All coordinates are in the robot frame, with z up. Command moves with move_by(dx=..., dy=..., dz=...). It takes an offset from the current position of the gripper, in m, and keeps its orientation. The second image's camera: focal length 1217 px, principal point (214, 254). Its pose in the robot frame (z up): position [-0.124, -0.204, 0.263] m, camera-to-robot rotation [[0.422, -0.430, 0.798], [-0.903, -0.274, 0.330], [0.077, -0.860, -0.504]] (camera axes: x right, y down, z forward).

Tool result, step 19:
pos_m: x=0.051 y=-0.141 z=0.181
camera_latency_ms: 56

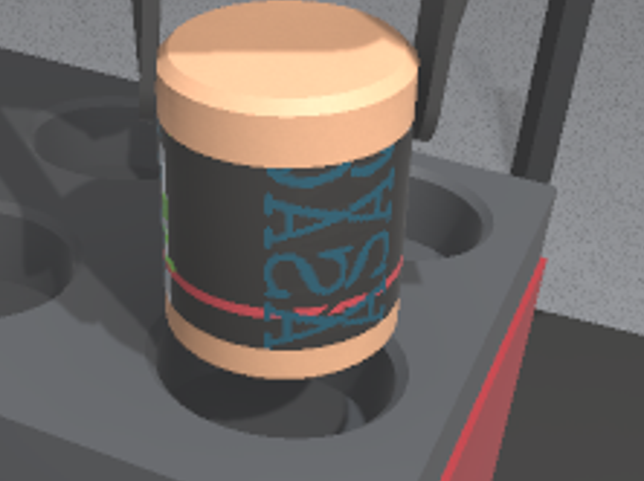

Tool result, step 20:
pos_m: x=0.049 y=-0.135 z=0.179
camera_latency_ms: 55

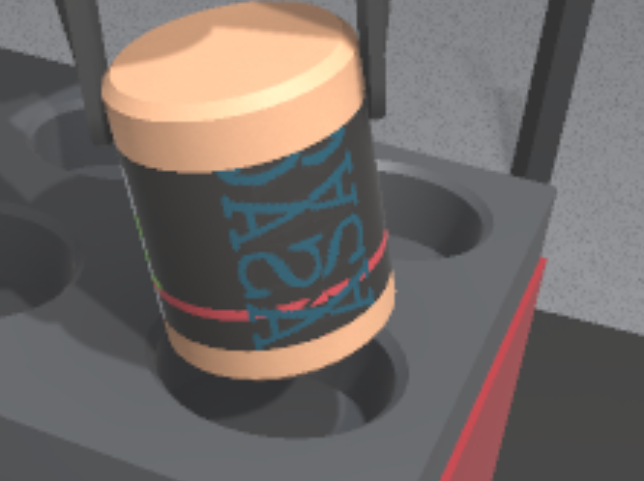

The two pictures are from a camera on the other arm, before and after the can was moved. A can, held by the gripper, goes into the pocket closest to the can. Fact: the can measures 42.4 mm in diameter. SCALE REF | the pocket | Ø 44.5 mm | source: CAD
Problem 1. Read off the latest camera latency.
55 ms
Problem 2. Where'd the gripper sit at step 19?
x=0.051 y=-0.141 z=0.181
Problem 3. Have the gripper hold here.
move_by(dx=0.000, dy=0.000, dz=0.000)
